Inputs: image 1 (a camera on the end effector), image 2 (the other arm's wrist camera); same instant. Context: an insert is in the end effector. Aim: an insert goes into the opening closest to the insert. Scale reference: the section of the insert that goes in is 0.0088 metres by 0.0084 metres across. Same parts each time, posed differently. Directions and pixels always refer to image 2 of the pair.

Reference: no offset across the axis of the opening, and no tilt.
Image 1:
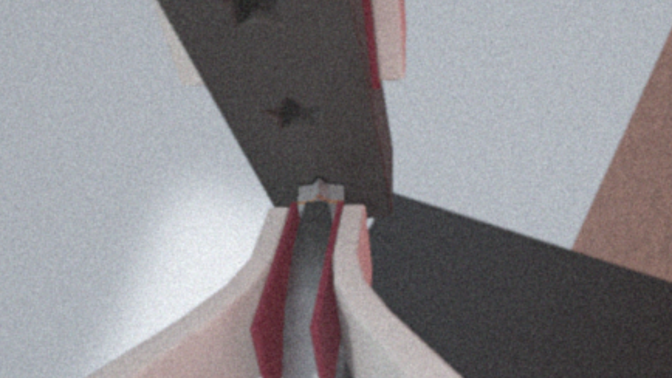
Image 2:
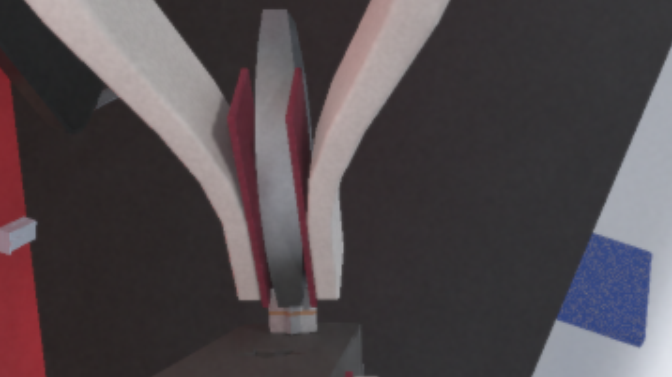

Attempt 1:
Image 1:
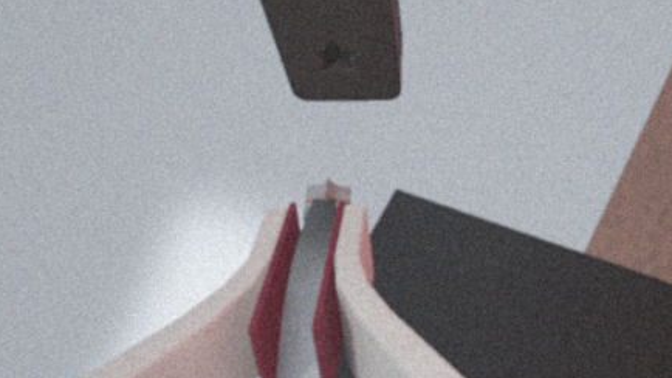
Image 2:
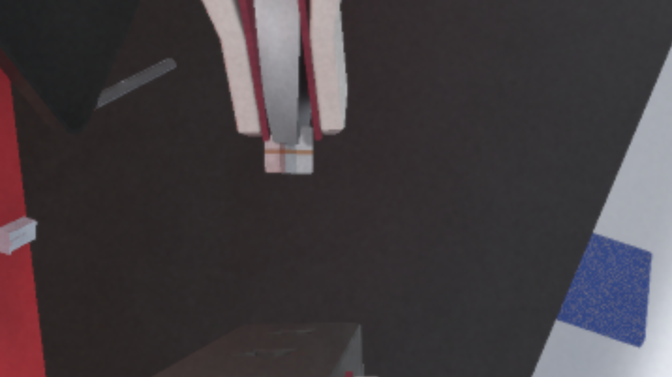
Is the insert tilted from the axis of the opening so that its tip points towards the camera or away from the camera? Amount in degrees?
3° away
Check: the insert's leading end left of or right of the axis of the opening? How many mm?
1 mm right
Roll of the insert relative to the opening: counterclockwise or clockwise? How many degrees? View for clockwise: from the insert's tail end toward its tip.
2° clockwise
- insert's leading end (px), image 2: (290, 173)
